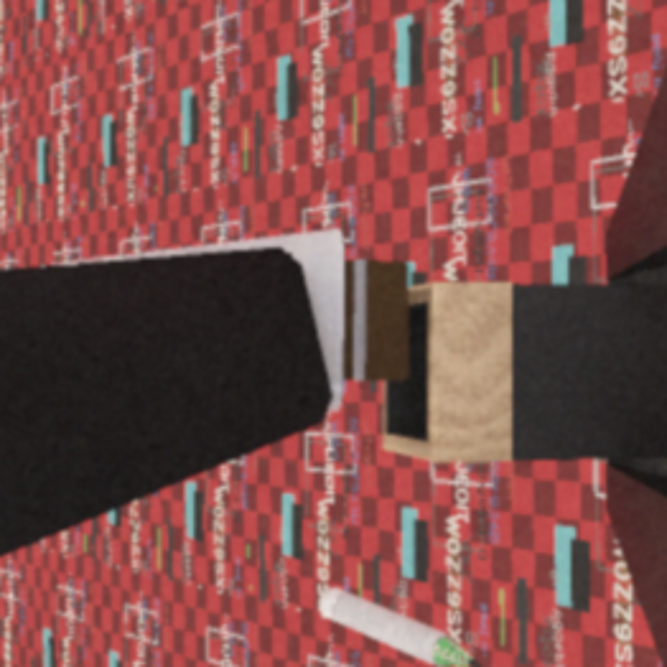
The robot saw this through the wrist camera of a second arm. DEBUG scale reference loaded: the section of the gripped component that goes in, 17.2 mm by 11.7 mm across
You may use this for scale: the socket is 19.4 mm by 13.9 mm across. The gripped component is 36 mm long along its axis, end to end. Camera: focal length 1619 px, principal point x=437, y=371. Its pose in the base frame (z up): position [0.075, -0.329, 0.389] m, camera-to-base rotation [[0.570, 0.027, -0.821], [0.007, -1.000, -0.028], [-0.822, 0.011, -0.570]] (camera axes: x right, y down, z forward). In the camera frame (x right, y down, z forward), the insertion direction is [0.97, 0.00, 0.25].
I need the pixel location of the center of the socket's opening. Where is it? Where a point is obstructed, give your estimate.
x=406, y=371

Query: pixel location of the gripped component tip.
x=390, y=323

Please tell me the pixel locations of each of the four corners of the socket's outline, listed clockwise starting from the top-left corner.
x=385, y=307, x=429, y=301, x=429, y=442, x=385, y=434

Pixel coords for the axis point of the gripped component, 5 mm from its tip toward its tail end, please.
x=342, y=322

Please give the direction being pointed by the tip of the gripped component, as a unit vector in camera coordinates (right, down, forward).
[0.97, 0.01, 0.25]

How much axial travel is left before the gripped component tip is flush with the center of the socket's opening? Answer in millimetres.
2 mm

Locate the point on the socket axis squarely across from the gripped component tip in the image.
x=386, y=371

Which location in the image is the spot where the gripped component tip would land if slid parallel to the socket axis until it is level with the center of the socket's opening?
x=410, y=323

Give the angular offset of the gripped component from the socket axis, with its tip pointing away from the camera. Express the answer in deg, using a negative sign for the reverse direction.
-0.1

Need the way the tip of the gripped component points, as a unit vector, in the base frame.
[0.35, -0.01, -0.94]

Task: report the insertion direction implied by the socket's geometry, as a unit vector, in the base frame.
[0.35, 0.00, -0.94]

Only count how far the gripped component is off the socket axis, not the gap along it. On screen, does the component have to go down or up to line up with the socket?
Down

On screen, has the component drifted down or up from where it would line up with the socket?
Up

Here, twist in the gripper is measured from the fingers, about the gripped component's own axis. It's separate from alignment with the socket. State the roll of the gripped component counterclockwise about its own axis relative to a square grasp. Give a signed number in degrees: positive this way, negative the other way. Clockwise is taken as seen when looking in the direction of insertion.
0.0

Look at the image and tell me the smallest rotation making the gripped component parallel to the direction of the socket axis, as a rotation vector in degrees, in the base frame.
[0, 0, 0]

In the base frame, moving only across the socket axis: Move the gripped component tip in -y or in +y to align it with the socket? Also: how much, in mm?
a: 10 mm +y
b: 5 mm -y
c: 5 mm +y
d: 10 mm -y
b

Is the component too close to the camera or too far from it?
Too close

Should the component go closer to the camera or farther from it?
Farther
